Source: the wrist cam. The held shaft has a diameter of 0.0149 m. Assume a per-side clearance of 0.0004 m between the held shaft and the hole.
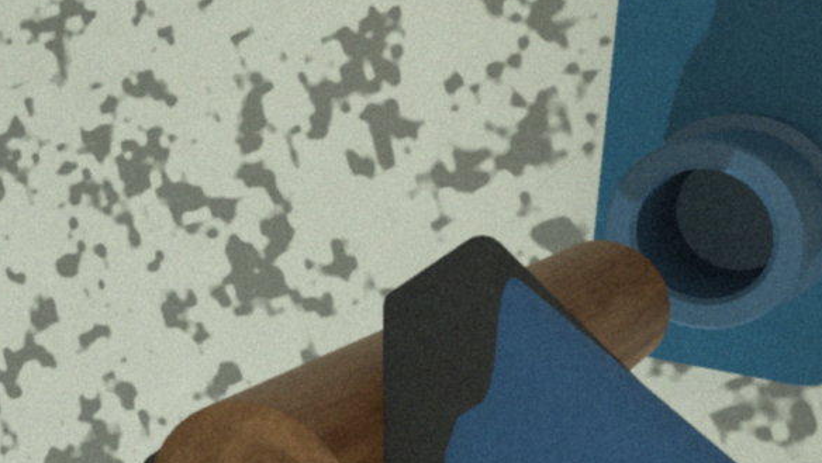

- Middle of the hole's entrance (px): (702, 234)
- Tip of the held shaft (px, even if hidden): (606, 302)
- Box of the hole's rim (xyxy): [634, 169, 772, 299]
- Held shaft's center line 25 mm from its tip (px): (547, 338)
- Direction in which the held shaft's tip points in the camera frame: [0.51, -0.03, 0.86]
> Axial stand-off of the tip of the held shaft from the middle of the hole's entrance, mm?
Can't tell exactly from nearly end-on: roughly 7 to 26 mm. A side view would help.
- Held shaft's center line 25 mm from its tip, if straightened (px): (549, 339)
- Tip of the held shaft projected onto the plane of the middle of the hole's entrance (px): (623, 290)
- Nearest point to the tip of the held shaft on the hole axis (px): (688, 243)
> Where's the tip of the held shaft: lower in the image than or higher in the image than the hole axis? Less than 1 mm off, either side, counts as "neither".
Lower
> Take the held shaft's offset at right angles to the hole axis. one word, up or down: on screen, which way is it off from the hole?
down
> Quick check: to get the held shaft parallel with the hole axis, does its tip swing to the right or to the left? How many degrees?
0°
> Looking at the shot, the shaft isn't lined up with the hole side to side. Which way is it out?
Left
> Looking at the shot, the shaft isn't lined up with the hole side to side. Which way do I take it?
Right
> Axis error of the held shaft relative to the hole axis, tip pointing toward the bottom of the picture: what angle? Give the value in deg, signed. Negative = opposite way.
0
